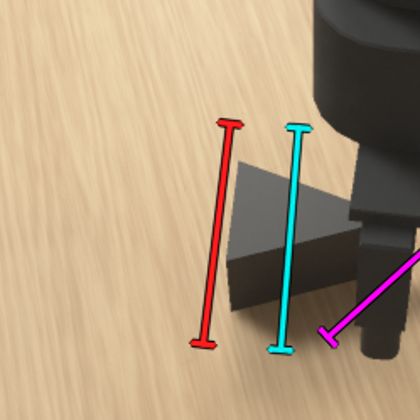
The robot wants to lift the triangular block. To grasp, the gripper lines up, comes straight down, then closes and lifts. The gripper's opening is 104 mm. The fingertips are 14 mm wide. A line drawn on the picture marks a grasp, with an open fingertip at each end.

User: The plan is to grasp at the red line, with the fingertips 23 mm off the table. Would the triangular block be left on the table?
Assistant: Yes.
